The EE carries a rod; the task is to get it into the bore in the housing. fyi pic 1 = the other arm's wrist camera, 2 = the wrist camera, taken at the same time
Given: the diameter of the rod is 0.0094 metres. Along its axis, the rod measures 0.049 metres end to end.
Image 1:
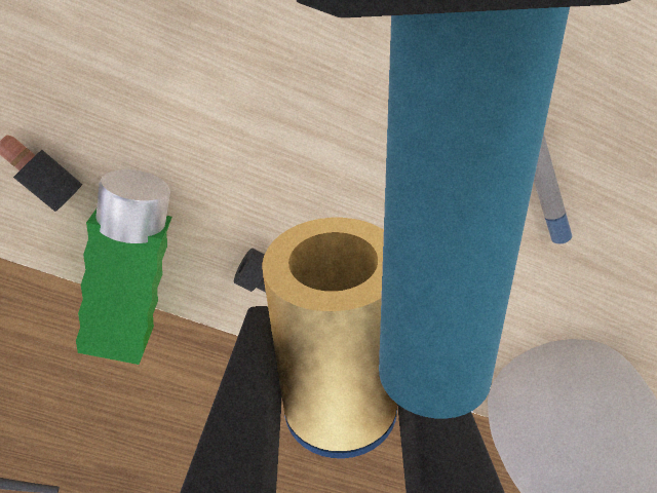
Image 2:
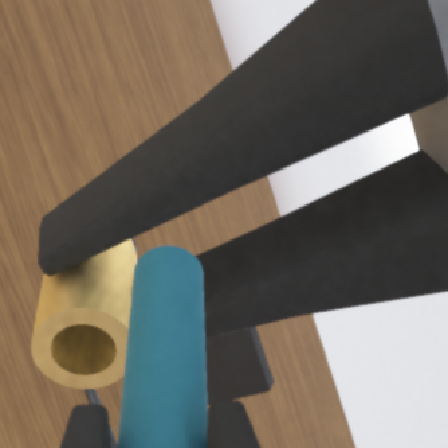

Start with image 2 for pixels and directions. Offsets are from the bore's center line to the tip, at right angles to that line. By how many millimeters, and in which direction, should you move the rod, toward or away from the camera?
15.7 mm away from the camera
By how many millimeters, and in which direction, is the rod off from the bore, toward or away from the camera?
15.7 mm toward the camera
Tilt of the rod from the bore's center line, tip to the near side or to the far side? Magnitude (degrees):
0°
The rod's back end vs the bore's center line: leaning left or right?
Left
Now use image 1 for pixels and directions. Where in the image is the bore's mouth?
(333, 260)
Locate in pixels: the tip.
(433, 377)
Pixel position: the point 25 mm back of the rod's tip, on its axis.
(466, 103)
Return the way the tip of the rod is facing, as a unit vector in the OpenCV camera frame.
[0.02, 0.80, 0.60]
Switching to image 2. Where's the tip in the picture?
(168, 271)
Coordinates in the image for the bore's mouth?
(83, 350)
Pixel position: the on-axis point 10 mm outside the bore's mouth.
(79, 396)
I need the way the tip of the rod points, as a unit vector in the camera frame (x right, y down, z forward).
[0.05, -0.58, 0.81]
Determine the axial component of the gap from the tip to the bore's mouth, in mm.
1.6 mm
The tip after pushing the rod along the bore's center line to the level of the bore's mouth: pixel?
(168, 265)
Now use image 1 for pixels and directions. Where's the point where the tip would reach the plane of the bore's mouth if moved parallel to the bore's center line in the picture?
(432, 389)
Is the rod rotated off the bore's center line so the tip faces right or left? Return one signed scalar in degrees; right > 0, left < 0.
-1
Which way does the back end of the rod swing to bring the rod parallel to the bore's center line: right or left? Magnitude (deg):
Left, 1°
